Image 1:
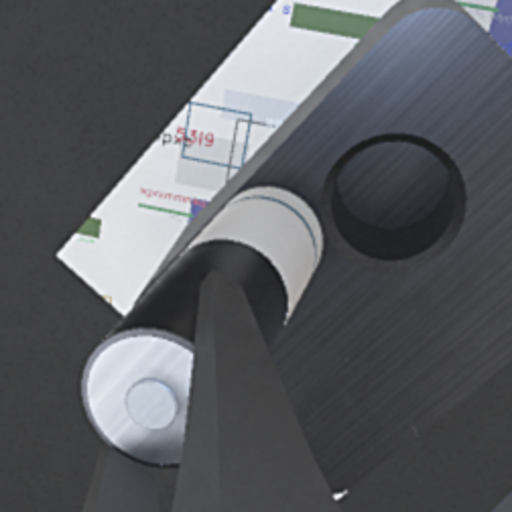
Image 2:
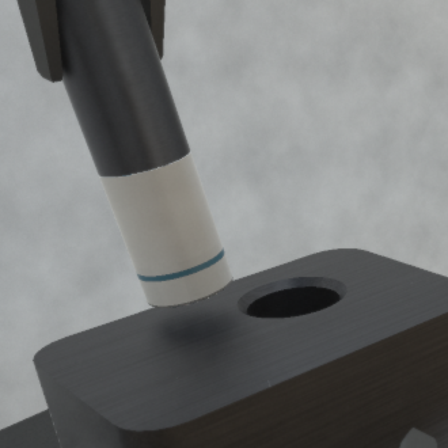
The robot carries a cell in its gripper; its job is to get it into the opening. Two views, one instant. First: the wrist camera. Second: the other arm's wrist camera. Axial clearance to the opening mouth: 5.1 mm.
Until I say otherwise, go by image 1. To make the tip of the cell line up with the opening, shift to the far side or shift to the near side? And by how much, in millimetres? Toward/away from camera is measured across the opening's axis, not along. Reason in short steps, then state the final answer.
Image 1: leading end at [268, 239], opening at [392, 205]
Image 2: leading end at [191, 290], opening at [292, 296]
Let g be the gap along the axis, d the offset away from image 1's camera, and s the offset to the right in image 1
s ≈ -21.7 mm
In image 1 it looks 5.5 mm out along the axis: 0.25 g + 0.94 d + 0.22 s = 5.5
In image 2 it looks 5.3 mm out along the axis: 0.94 g - 0.31 d - 0.16 s = 5.3
Solving: g = 5.1 mm, d = 9.6 mm
Answer: Near side, 9.6 mm
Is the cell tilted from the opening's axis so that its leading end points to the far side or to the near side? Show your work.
Leading end at [268, 239]
50 mm back along its center line: [196, 342]
If it were straight, that would be at [231, 336]
The difference has a component of 13.4 px to the far side
At about 6.18 px/mm, that's 13.4 / 6.18 = 2.2 mm
Its back end leans asin(2.2 / 50) = 3° that way, so its leading end points to the near side
Answer: Near side
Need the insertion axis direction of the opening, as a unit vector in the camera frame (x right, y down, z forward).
[0.20, -0.41, 0.89]
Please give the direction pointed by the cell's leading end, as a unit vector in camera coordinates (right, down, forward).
[0.30, -0.43, 0.85]
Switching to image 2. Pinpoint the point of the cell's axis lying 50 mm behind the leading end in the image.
[117, 84]
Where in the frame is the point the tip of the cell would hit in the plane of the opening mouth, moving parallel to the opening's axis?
[195, 309]
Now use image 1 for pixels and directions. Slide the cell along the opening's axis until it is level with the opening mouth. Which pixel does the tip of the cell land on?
[271, 232]
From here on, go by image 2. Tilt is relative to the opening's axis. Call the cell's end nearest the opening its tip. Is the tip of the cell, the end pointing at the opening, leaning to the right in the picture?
Yes
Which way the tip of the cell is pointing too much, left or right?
It points too much to the right.
